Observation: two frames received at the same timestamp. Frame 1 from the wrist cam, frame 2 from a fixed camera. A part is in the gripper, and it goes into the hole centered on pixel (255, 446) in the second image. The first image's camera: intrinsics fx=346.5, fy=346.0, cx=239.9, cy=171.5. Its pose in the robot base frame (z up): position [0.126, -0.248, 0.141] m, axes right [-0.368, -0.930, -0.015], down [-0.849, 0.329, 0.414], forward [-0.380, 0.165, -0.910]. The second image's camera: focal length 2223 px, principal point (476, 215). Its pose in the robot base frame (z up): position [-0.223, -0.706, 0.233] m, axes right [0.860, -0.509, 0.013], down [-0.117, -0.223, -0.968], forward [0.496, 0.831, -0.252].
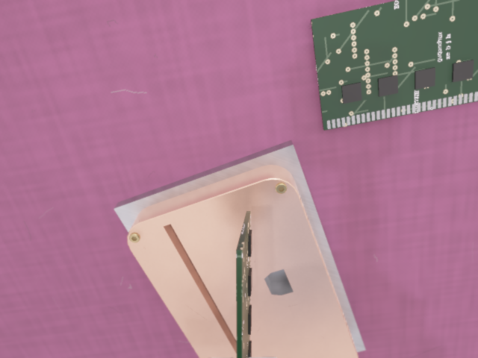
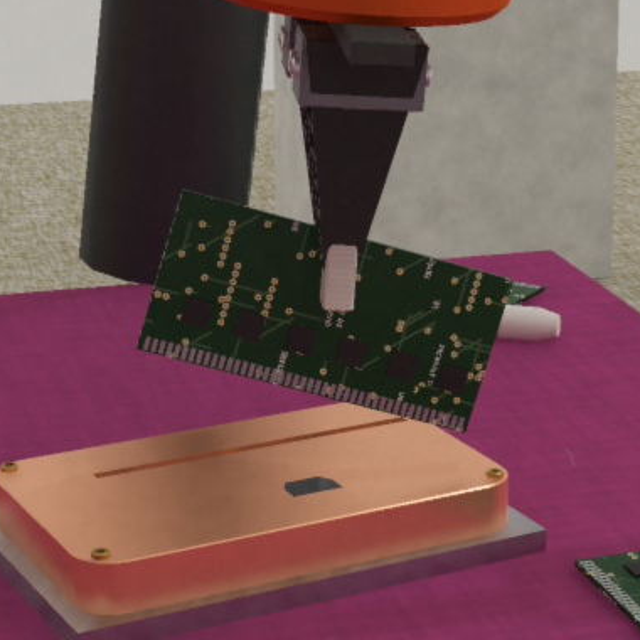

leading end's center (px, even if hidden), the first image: (248, 322)
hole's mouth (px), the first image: (211, 303)
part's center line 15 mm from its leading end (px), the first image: (245, 345)
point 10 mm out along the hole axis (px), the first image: (209, 320)
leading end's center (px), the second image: (303, 391)
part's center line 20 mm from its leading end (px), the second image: (325, 319)
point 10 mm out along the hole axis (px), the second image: (255, 411)
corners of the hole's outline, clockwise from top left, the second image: (94, 473), (400, 417), (406, 420), (99, 477)
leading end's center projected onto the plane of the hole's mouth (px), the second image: (303, 467)
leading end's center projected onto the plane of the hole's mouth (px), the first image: (248, 284)

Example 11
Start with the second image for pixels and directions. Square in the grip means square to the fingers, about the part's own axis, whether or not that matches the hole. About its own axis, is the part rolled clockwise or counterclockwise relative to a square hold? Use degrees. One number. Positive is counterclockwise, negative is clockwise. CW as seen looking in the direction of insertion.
-1

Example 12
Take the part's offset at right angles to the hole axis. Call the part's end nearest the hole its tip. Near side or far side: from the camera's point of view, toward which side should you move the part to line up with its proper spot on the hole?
Far side

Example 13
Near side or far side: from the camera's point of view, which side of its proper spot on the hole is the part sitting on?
Near side

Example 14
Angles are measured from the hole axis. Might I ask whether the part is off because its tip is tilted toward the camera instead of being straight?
Yes

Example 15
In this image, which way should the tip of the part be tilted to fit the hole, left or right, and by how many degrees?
Right, 17 degrees

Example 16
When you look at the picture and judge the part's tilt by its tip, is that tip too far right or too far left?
The tip is too far left.

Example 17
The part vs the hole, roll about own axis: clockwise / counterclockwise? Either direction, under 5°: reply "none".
clockwise

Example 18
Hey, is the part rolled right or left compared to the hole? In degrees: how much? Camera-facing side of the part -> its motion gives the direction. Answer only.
left, 21°

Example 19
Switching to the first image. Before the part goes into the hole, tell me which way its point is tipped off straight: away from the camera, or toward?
Away

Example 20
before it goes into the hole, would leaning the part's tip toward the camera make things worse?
no

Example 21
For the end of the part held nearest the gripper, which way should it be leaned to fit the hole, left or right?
right

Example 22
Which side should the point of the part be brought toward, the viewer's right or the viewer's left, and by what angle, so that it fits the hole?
The viewer's left, 5°
